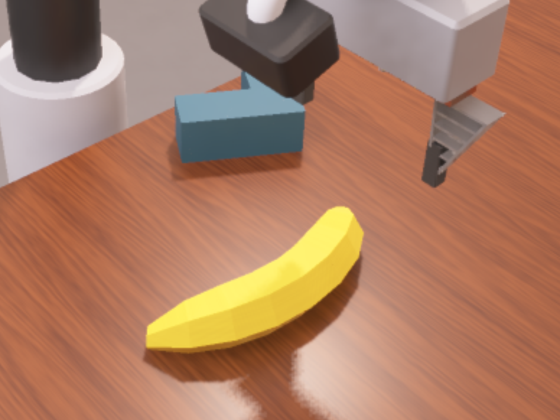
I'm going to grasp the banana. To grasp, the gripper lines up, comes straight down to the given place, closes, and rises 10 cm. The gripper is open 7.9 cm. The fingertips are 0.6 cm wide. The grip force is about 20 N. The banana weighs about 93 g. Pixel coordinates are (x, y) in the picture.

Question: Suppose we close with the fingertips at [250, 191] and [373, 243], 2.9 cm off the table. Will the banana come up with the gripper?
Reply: No.
